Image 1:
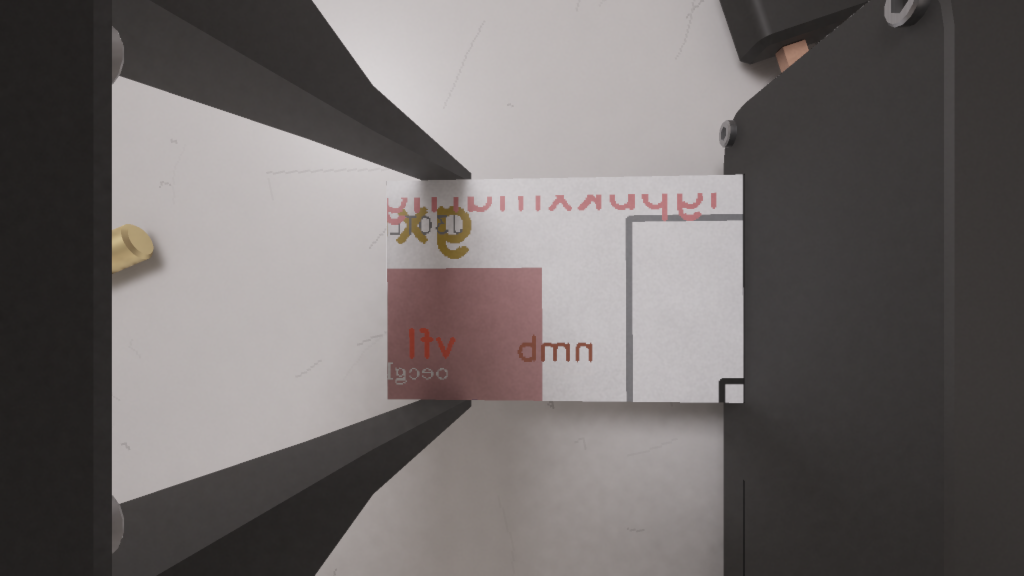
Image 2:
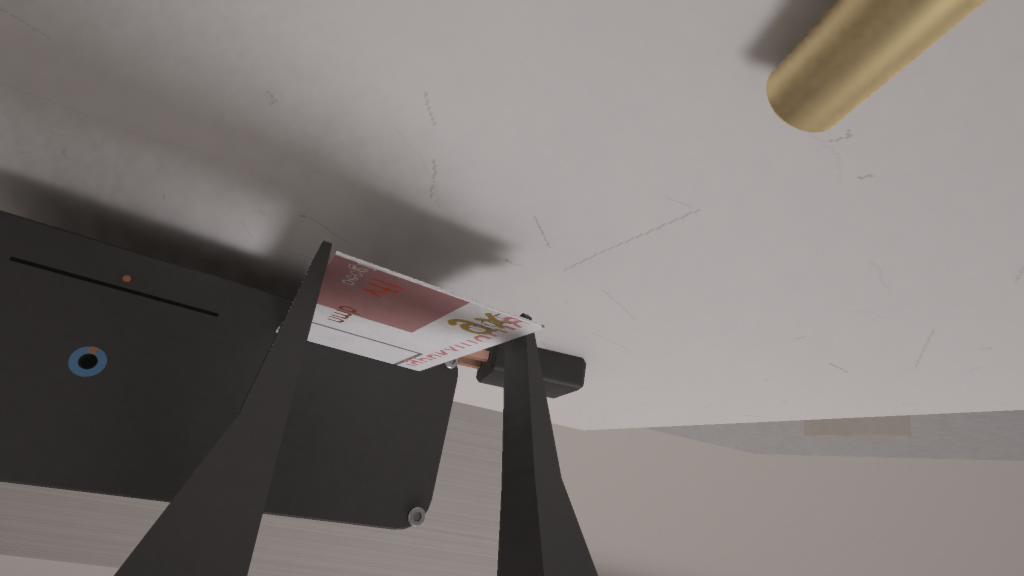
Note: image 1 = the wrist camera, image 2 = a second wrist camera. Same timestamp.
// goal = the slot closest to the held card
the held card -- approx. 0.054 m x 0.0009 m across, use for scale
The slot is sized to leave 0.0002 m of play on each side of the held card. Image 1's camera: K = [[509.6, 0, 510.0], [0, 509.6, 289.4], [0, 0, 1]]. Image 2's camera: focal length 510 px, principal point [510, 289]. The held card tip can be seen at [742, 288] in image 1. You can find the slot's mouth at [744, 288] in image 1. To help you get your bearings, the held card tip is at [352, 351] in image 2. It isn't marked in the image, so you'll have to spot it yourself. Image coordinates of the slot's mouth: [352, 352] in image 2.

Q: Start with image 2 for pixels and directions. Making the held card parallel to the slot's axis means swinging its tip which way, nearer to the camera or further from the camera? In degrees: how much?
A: 2° further
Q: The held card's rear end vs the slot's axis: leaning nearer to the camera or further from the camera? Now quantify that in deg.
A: 2° further
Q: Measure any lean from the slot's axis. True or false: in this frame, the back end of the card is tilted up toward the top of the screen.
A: True
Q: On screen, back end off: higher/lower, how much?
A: Higher, 2°
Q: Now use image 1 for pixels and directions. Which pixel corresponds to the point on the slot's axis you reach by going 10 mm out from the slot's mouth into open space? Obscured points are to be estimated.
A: [701, 288]
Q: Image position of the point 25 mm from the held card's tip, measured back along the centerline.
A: [636, 289]
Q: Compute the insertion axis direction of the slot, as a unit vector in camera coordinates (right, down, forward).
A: [1.00, 0.00, -0.01]
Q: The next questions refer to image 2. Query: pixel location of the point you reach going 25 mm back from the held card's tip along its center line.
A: [372, 339]
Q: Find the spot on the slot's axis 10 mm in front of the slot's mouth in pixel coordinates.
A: [359, 349]
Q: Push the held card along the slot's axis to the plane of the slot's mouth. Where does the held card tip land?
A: [351, 351]
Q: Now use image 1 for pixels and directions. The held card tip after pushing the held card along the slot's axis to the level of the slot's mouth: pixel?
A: [743, 288]
